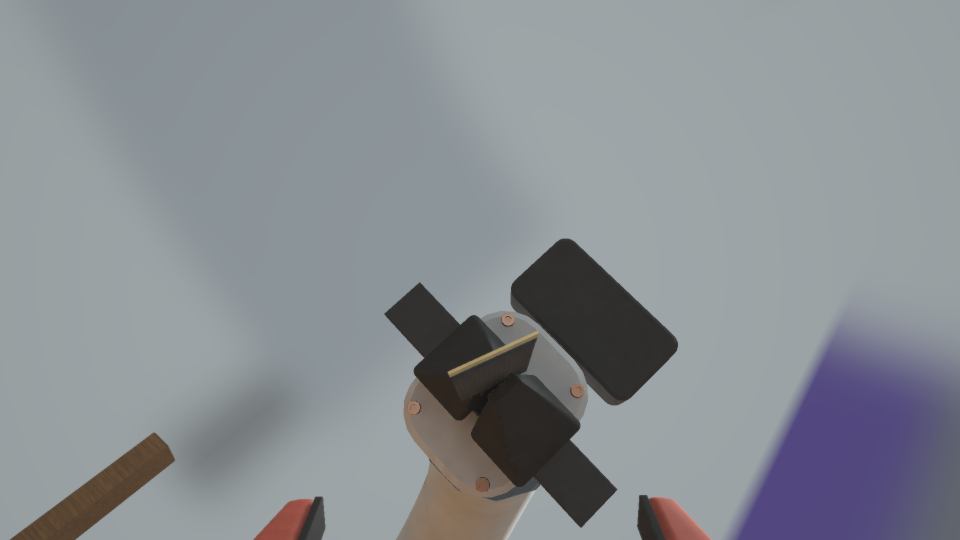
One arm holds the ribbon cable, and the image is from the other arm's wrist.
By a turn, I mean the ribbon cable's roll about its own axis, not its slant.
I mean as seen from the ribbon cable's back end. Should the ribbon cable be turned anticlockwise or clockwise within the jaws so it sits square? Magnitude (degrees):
19 deg clockwise
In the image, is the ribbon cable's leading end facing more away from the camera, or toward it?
Toward
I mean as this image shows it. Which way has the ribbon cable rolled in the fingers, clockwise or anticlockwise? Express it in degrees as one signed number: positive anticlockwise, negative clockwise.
-19
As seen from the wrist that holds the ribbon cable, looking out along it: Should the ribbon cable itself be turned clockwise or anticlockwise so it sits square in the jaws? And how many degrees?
19 deg clockwise
